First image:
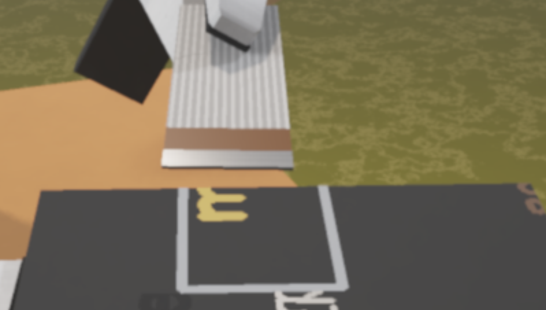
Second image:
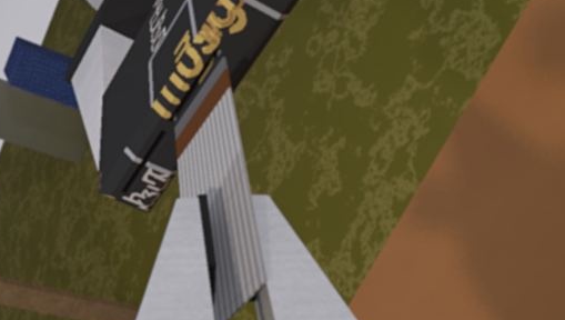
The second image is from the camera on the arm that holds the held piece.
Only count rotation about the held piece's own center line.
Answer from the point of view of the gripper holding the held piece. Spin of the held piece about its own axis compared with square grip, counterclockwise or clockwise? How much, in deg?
Clockwise, 29.6°
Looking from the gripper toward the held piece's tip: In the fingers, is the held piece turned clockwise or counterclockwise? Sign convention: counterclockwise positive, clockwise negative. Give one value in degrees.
-29.6
